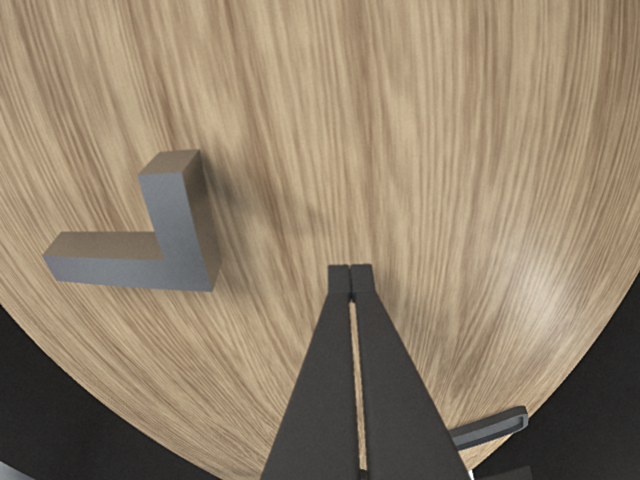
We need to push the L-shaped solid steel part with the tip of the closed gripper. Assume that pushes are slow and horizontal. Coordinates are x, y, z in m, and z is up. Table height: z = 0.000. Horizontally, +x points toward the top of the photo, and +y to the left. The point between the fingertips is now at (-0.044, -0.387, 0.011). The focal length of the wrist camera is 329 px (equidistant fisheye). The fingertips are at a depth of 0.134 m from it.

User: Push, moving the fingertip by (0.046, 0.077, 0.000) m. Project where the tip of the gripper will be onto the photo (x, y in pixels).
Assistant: (141, 174)

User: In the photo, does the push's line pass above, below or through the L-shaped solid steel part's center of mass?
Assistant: Above it

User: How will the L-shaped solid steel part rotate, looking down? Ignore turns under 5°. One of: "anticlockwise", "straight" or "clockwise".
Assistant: anticlockwise
